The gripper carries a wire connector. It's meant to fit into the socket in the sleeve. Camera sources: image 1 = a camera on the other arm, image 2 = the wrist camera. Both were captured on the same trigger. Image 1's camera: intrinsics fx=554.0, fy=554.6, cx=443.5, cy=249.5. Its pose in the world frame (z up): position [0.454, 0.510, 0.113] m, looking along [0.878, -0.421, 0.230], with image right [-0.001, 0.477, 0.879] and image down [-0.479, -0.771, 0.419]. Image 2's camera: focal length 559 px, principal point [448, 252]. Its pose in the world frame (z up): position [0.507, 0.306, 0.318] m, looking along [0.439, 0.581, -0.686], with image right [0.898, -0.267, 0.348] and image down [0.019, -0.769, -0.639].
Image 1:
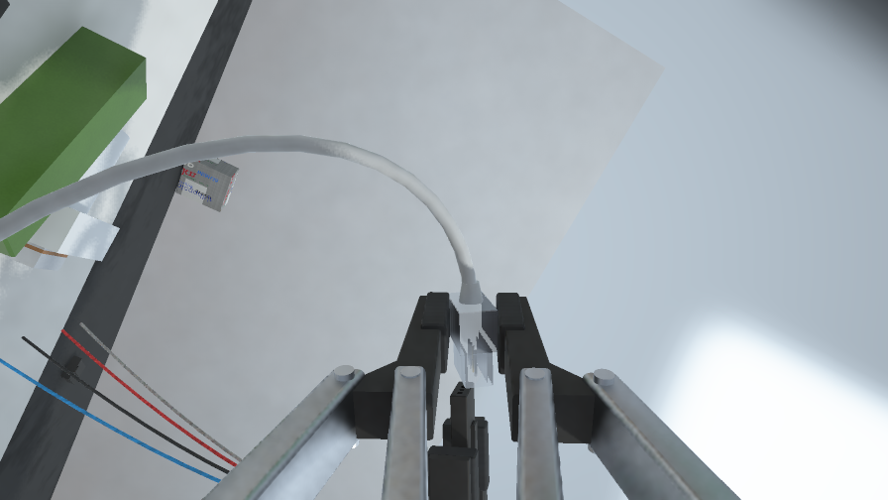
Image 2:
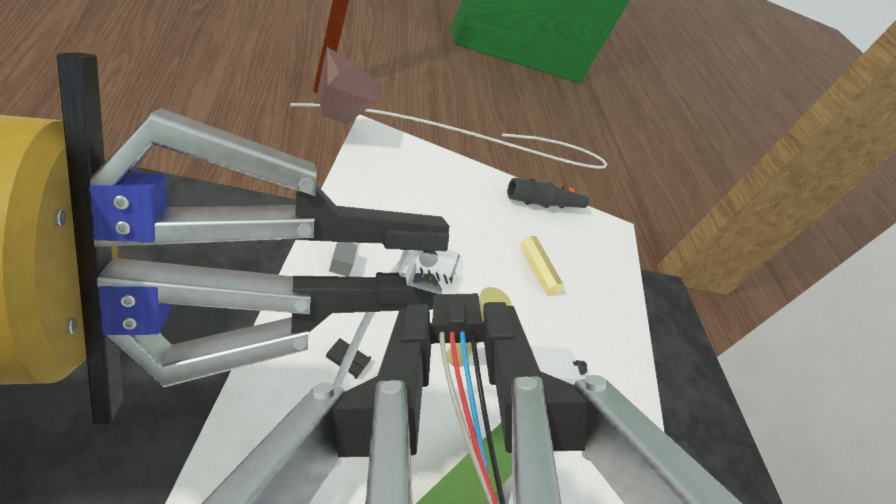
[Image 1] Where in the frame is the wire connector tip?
[462, 388]
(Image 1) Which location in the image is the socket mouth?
[472, 374]
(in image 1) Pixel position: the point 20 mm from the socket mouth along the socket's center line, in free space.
[474, 432]
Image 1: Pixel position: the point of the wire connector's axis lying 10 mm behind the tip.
[463, 418]
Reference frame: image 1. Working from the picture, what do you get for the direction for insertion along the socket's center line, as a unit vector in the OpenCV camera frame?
[-0.03, -0.98, -0.21]
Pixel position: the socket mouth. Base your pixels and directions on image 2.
[435, 281]
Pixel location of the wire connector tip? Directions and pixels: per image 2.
[456, 301]
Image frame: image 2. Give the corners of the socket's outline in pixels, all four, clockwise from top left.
[417, 267], [459, 279], [453, 294], [411, 283]
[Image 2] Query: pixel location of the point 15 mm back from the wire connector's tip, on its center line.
[456, 319]
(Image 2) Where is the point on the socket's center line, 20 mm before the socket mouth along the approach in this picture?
[442, 304]
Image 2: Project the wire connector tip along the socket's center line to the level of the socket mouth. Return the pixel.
[453, 291]
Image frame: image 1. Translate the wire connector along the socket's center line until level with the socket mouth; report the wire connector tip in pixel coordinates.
[461, 365]
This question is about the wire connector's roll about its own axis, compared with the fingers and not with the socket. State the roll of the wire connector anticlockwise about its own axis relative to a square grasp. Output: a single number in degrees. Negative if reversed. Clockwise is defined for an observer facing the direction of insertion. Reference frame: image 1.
0
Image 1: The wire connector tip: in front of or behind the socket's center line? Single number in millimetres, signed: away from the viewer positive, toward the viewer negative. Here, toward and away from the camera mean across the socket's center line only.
6.7
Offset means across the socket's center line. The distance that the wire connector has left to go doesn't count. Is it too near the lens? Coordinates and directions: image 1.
No
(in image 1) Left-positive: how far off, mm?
3.4 mm
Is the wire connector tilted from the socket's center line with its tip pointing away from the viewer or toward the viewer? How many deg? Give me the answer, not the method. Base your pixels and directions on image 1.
8° away
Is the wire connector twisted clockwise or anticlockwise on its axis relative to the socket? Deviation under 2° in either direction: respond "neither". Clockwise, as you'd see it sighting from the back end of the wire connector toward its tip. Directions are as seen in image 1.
anticlockwise
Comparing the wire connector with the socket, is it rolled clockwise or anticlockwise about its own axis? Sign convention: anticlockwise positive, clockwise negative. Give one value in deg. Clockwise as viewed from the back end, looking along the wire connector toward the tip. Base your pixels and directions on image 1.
22
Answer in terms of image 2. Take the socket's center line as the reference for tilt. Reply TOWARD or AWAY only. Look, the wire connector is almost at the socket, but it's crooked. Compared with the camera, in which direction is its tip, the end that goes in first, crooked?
AWAY
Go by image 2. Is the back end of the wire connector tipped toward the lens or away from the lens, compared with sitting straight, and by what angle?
Toward the lens, 3°
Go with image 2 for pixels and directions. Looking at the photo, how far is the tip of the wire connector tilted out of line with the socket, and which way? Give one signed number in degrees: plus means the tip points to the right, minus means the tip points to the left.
7°
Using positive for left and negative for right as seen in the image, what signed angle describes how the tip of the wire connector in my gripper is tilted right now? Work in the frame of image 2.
-7°
